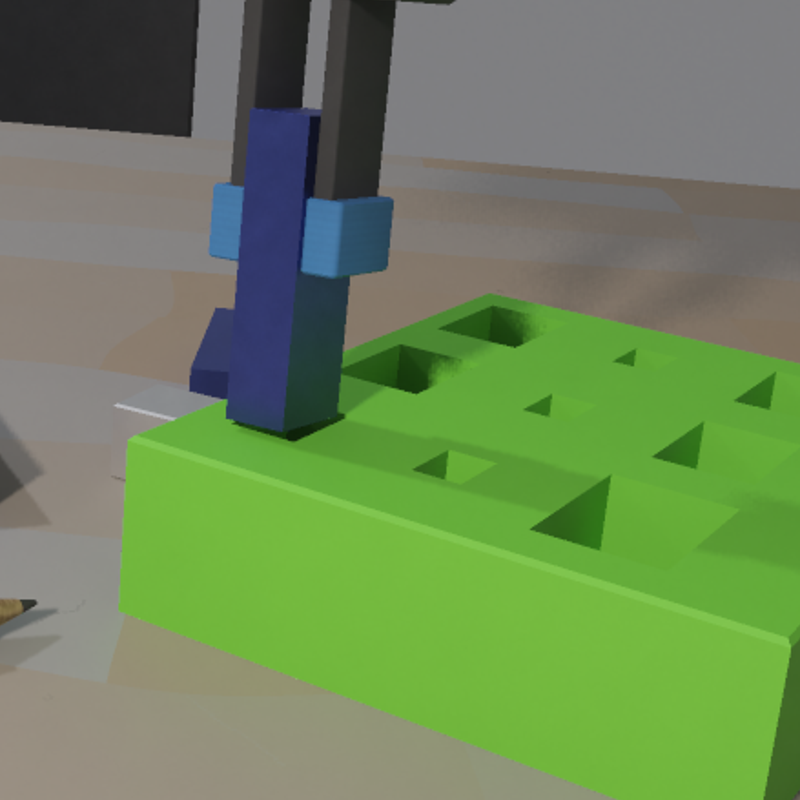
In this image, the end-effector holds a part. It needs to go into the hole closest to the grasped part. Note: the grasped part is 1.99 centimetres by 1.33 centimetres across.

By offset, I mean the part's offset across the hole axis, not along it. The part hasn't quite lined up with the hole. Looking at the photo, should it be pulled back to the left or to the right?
It should be pulled back to the right.
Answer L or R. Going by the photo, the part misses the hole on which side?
L
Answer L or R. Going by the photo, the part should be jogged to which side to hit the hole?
R
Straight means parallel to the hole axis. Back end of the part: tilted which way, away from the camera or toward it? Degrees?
Away from the camera, 6°
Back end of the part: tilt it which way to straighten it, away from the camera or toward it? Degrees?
Toward the camera, 6°
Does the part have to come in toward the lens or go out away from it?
out
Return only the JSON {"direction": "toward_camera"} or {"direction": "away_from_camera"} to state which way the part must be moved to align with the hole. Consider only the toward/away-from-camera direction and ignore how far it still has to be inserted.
{"direction": "away_from_camera"}
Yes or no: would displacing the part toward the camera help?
No
